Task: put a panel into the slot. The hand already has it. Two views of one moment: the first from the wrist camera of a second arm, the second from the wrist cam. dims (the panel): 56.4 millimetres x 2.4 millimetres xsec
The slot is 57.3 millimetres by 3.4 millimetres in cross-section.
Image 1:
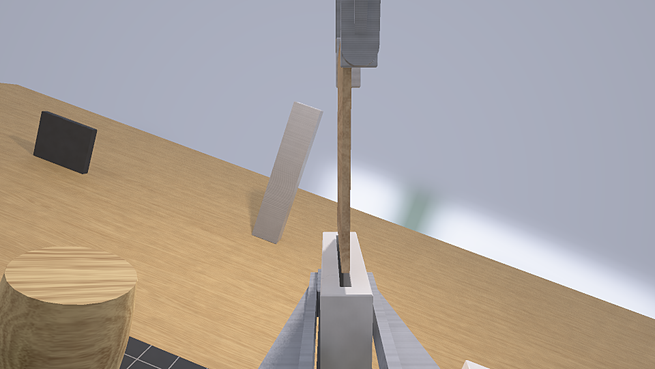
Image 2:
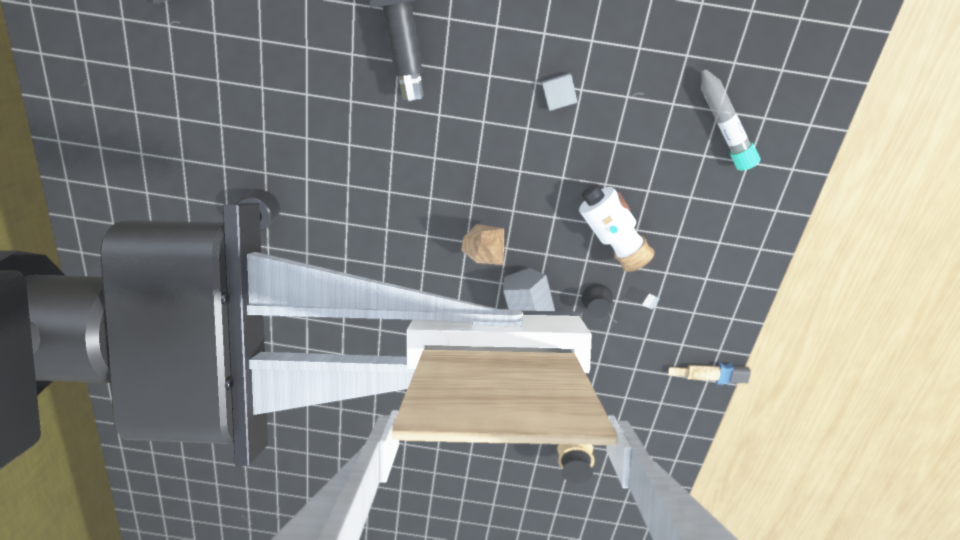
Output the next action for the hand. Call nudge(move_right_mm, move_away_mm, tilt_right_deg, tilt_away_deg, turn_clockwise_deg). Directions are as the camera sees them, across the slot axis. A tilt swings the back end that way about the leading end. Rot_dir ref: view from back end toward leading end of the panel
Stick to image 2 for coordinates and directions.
nudge(0.0, 0.0, 0, 0, 0)
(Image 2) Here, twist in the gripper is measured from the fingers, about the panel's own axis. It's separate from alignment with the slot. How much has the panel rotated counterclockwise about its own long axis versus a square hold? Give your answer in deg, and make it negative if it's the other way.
0
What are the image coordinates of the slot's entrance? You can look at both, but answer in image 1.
(342, 255)
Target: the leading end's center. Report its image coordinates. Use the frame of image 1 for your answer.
(342, 245)
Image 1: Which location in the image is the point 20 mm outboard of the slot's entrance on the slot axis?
(342, 202)
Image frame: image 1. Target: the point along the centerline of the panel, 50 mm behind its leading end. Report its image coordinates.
(343, 107)
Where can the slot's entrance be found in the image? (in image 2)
(498, 351)
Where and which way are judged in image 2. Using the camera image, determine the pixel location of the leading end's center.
(498, 354)
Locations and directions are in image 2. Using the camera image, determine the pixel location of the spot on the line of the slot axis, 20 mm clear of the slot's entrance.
(499, 368)
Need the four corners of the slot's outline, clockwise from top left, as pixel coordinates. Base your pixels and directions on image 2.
(422, 345), (574, 348), (574, 357), (422, 354)
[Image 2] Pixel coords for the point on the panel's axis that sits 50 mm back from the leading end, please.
(502, 405)
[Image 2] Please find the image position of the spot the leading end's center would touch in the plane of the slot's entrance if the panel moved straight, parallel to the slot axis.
(498, 351)
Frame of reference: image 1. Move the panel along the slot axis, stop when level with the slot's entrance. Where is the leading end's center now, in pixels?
(342, 255)
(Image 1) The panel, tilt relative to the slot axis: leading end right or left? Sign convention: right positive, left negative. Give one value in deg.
0
